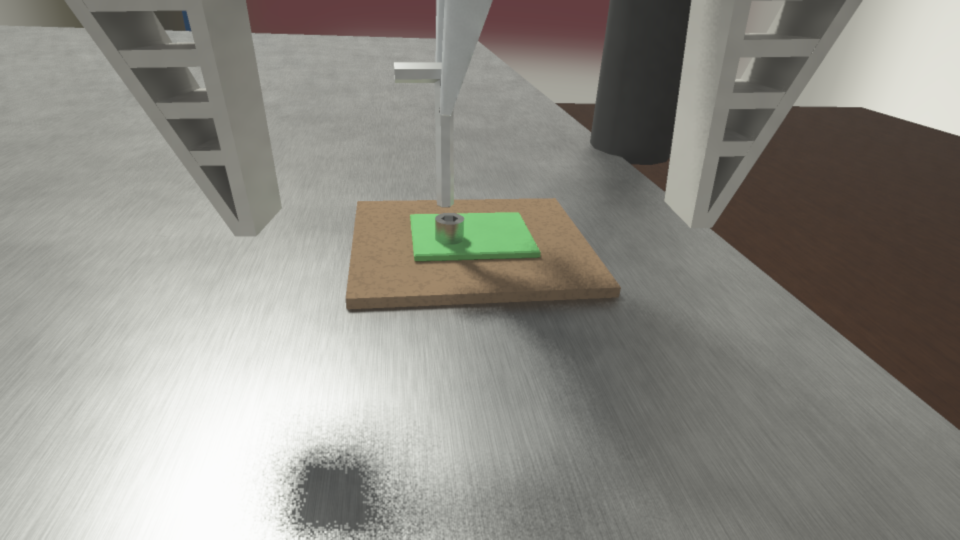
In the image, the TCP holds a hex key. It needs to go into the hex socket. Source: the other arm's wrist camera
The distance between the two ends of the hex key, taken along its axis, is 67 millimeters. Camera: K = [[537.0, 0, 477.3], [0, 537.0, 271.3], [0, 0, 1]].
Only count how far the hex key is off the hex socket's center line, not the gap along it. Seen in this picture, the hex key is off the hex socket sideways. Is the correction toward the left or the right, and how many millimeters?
Toward the right, 2 mm
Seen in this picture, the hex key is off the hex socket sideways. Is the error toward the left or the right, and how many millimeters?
Toward the left, 2 mm
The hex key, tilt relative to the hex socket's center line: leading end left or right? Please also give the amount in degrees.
right, 1°
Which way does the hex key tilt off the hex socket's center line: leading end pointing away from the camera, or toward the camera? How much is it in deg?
toward, 2°
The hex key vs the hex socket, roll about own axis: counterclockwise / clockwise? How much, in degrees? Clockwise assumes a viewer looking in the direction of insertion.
Hard to tell from this view: probably between 22° clockwise and 6° counterclockwise. I'd look again from closer, or from another side.
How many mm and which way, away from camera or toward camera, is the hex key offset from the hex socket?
3 mm toward the camera.
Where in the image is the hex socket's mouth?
(449, 218)
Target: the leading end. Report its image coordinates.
(445, 205)
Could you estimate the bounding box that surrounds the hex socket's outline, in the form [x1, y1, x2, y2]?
[441, 215, 457, 221]
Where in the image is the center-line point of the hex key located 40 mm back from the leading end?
(444, 124)
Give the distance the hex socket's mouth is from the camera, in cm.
27.9 cm
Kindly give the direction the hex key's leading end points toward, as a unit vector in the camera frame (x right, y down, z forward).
[-0.02, 0.89, 0.46]
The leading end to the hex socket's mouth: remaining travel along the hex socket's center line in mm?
8 mm
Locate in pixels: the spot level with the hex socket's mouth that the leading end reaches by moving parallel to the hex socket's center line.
(445, 220)
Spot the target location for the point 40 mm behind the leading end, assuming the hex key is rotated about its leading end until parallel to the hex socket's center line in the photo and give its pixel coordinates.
(446, 125)
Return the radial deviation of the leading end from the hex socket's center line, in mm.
4 mm
